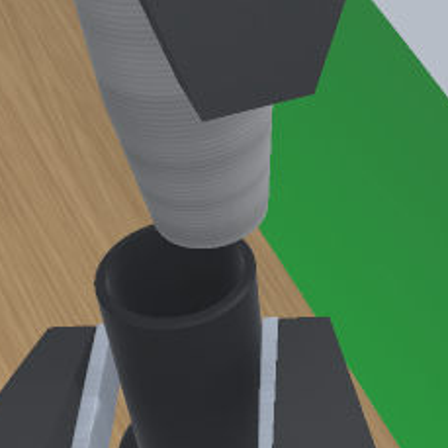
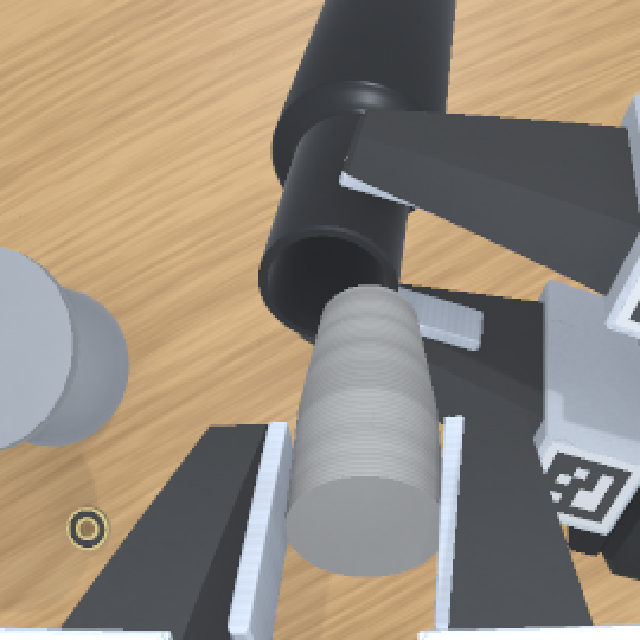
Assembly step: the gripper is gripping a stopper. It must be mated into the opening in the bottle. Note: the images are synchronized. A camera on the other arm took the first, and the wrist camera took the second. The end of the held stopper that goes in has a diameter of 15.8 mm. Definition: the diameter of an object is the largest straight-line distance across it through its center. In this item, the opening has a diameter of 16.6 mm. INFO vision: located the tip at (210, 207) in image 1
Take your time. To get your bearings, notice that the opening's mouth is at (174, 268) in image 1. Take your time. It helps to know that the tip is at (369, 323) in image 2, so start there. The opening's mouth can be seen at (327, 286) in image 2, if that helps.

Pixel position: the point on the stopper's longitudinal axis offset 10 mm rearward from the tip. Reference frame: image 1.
(196, 131)
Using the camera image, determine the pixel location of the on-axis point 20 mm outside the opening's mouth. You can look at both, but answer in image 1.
(150, 125)
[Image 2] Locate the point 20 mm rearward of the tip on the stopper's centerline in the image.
(367, 440)
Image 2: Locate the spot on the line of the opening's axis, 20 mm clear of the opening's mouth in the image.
(307, 382)
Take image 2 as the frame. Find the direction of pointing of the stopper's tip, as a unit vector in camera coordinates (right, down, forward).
[-0.08, -0.73, 0.68]
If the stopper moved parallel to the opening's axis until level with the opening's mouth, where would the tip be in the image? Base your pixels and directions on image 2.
(378, 262)
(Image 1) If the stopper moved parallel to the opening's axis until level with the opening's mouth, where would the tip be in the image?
(222, 299)
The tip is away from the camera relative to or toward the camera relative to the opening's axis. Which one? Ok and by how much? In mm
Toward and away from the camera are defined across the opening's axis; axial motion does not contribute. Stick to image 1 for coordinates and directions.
Toward, 6.6 mm
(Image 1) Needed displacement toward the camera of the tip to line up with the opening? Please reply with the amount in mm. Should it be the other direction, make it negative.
-6.6
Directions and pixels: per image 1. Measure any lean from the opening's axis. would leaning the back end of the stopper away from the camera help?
yes
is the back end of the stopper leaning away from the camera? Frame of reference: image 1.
no
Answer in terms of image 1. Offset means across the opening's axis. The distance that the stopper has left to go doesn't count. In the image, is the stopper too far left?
No
